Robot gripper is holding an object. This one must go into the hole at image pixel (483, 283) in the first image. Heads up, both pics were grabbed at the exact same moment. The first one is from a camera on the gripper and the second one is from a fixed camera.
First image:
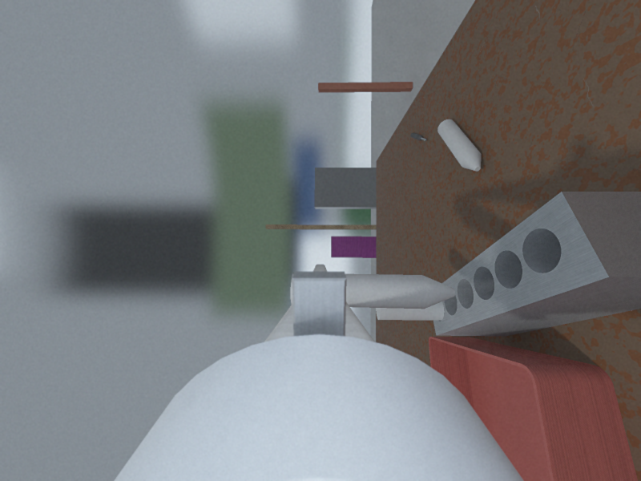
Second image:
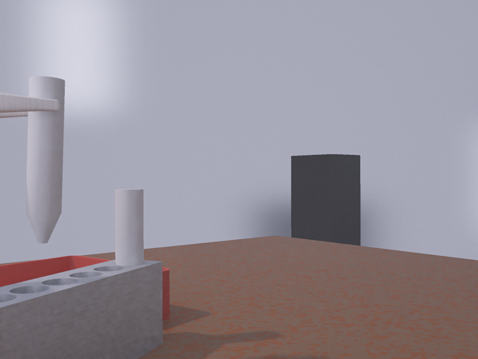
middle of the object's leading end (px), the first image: (453, 292)
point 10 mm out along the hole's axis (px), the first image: (470, 282)
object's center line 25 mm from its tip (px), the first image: (418, 291)
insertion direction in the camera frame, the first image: [1.00, 0.00, -0.02]
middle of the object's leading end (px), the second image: (42, 243)
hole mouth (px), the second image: (60, 281)
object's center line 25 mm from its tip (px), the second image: (43, 208)
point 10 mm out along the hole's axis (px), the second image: (60, 267)
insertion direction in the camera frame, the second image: [0.00, 1.00, 0.00]
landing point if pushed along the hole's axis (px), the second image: (43, 282)
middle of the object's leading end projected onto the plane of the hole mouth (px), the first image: (492, 292)
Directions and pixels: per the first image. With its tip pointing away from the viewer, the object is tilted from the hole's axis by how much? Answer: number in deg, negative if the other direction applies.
-2
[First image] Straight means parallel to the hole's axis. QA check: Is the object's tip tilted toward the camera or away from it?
The tip is tilted 2° toward the camera.
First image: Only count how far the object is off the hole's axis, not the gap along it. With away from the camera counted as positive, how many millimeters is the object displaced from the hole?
-9 mm
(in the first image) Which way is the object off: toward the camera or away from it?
Toward the camera, 9 mm.
